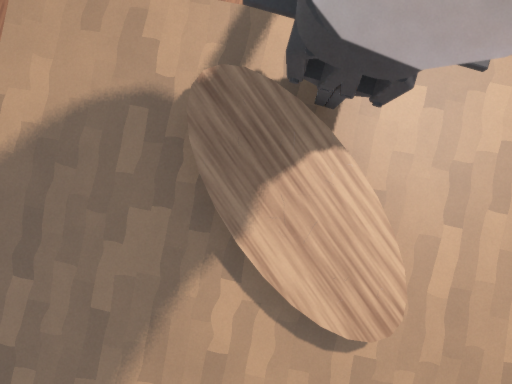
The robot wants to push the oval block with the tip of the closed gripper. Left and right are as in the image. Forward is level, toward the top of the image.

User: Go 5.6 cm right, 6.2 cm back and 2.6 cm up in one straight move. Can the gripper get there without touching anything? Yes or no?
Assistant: Yes
